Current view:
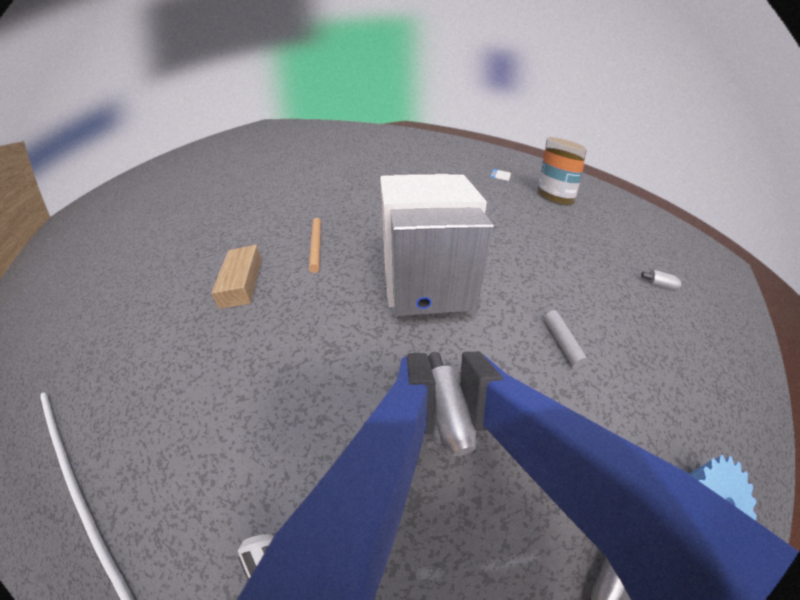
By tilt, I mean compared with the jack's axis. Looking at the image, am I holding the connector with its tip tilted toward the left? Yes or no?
Yes

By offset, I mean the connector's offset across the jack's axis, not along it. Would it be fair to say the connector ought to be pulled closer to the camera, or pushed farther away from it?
pulled
